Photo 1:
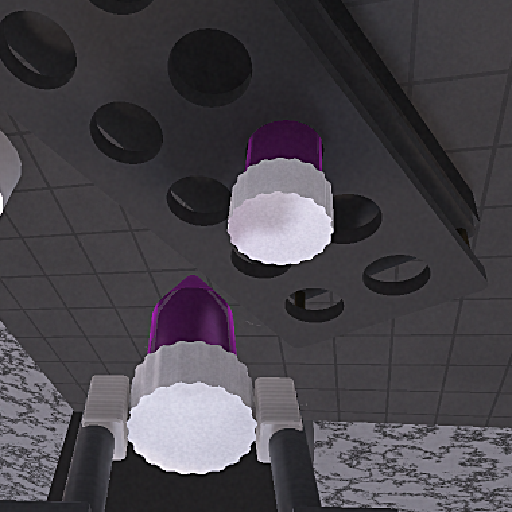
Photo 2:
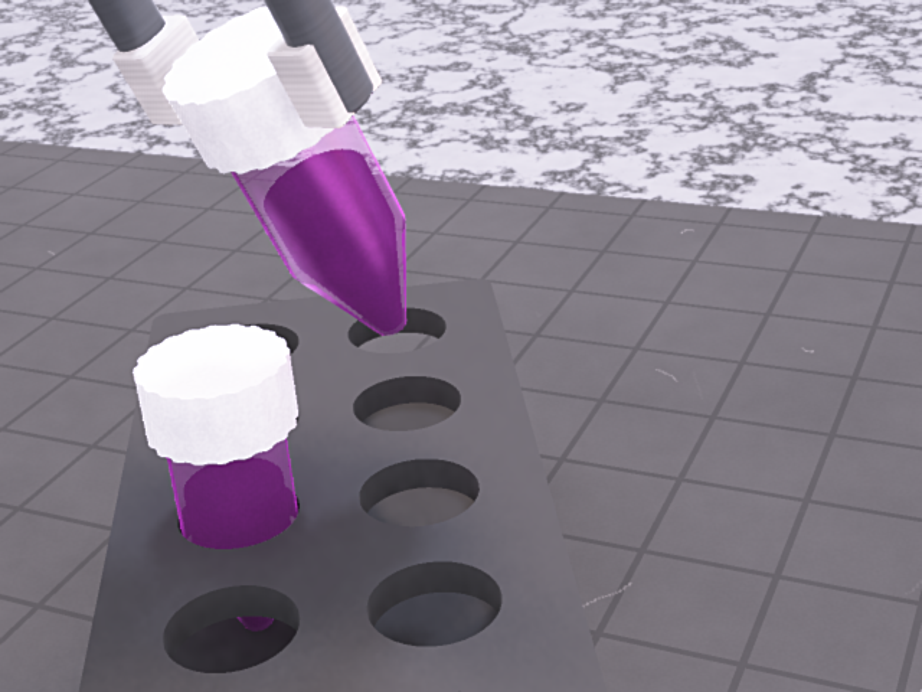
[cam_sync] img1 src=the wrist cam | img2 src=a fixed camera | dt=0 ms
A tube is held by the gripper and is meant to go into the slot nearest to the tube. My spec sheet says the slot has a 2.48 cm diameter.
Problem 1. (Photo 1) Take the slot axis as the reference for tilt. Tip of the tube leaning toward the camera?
No
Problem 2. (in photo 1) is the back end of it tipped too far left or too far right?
right
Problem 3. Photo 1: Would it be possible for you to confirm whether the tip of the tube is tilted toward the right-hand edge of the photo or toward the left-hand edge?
It is tilted toward the left-hand edge.
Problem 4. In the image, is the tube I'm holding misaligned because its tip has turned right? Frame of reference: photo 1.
No
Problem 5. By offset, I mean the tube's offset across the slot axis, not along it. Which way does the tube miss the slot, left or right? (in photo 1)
right
